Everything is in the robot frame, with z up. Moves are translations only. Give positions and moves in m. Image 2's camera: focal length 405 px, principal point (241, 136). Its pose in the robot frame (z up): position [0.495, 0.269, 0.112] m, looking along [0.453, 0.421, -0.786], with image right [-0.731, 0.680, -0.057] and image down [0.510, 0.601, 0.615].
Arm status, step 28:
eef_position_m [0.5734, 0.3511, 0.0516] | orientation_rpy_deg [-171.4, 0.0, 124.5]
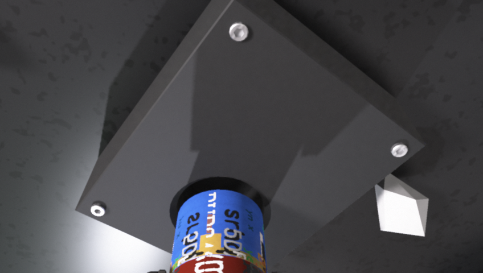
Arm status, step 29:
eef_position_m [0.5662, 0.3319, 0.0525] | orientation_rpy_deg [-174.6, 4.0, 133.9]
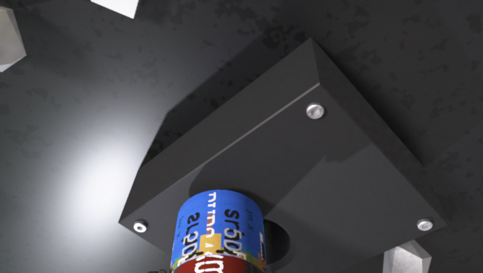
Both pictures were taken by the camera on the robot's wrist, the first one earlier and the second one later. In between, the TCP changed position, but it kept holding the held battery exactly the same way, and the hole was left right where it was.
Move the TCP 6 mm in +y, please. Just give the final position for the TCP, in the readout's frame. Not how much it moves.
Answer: [0.5662, 0.3379, 0.0525]
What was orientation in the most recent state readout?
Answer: [-174.6, 4.0, 133.9]
